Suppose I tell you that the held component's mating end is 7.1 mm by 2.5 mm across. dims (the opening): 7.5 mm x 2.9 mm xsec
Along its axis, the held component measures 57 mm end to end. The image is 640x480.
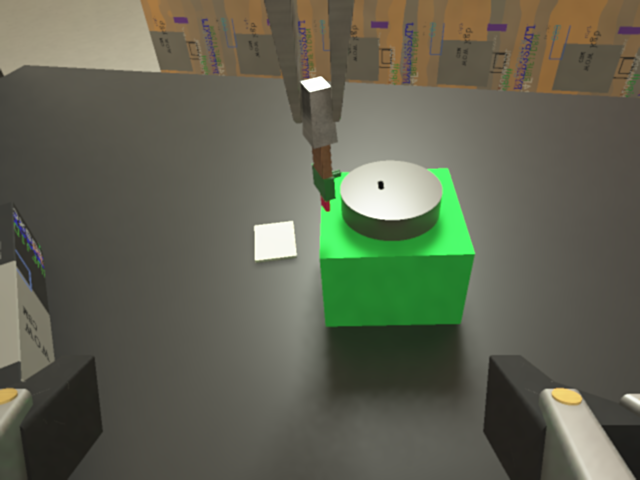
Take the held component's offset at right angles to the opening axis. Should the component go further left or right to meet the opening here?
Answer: right

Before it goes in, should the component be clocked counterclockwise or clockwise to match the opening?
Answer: clockwise

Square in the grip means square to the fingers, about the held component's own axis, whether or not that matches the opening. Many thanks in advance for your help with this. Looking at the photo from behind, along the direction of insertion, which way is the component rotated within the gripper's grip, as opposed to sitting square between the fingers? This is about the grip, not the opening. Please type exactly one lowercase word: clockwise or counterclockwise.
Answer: counterclockwise

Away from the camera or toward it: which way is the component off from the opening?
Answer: toward

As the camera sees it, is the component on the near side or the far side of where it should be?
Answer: the near side
